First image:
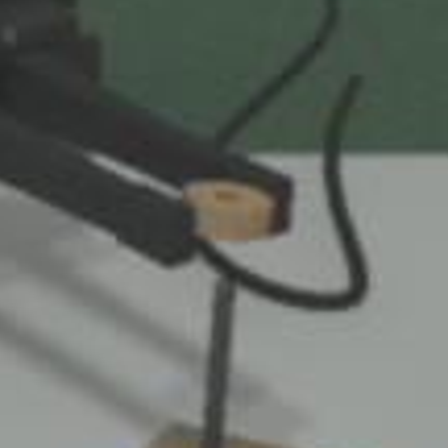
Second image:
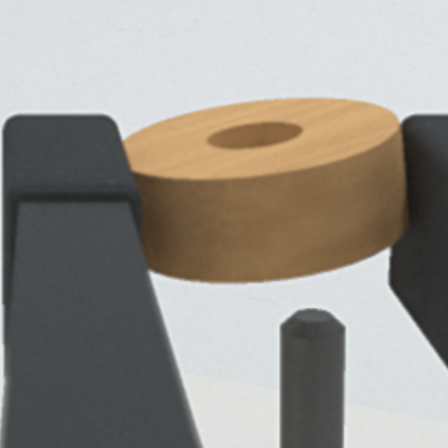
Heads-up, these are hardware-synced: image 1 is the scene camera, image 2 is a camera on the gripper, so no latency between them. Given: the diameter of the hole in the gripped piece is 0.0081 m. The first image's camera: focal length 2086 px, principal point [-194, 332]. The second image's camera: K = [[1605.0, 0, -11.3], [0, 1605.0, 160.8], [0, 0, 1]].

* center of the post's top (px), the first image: [225, 281]
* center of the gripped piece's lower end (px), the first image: [222, 227]
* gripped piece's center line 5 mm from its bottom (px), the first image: [226, 209]
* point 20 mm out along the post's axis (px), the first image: [231, 211]
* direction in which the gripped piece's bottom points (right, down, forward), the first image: [-0.09, 0.92, 0.38]
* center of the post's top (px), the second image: [312, 315]
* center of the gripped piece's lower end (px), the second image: [266, 234]
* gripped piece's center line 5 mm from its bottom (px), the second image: [259, 178]
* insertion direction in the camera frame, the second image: [0.04, 0.96, 0.26]
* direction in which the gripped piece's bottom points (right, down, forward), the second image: [0.16, 0.95, 0.26]
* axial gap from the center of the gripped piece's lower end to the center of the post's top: 11.0 mm
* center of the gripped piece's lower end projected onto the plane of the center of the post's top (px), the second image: [266, 355]
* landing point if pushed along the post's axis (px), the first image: [219, 264]
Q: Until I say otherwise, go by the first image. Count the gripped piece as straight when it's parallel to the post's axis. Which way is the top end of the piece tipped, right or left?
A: It's tipped right.
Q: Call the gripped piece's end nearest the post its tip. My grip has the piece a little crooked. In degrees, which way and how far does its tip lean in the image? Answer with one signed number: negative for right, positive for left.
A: 5°
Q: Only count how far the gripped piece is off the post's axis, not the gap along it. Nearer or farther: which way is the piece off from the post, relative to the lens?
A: Farther
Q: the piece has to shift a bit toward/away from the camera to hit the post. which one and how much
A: toward, 10.8 mm
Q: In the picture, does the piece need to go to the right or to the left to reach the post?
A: It needs to go to the right.
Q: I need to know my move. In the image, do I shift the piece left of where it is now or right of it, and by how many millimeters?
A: Right of it, 1.9 mm
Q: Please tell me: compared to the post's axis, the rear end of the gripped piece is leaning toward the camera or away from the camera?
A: away
